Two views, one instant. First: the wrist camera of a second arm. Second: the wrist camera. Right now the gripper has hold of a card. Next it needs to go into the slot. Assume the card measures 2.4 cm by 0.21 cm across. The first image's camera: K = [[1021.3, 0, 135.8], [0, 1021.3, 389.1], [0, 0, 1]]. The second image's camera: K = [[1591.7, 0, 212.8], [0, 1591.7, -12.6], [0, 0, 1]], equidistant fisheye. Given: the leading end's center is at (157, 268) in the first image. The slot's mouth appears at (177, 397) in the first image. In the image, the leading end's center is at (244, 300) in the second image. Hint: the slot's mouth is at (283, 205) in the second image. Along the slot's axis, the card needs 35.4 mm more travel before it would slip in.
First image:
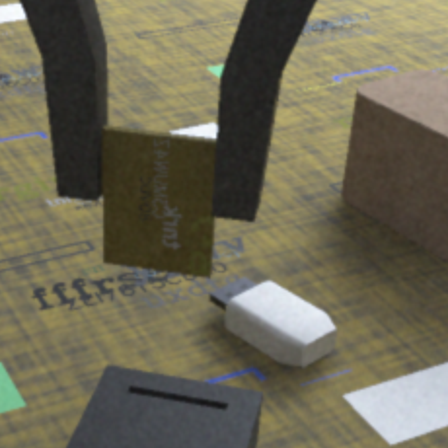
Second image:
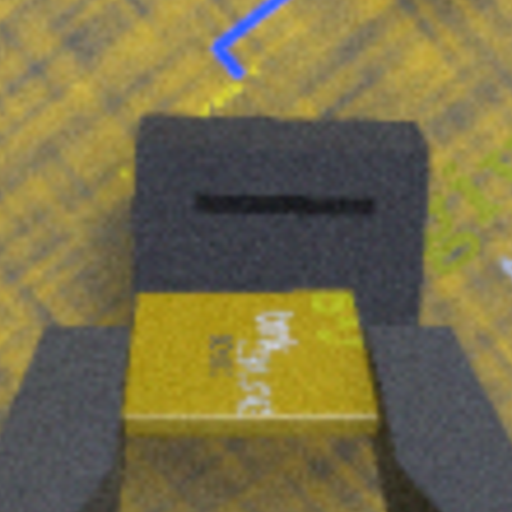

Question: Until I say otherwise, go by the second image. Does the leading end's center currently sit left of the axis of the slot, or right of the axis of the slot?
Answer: left
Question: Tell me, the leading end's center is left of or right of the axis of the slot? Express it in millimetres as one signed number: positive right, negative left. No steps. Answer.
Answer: -5.7
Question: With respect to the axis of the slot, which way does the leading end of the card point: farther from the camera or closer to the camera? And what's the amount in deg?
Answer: 0.7 degrees closer
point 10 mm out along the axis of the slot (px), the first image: (178, 364)
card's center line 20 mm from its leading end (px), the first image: (159, 187)
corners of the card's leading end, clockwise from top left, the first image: (106, 258), (211, 273), (210, 278), (103, 263)
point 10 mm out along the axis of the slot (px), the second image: (286, 229)
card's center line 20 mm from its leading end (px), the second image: (248, 374)
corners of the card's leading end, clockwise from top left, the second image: (138, 291), (351, 290), (350, 308), (138, 308)
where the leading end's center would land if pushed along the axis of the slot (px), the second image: (240, 203)
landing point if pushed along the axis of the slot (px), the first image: (154, 393)
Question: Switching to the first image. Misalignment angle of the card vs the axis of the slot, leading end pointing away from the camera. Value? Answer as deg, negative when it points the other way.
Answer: 0.7
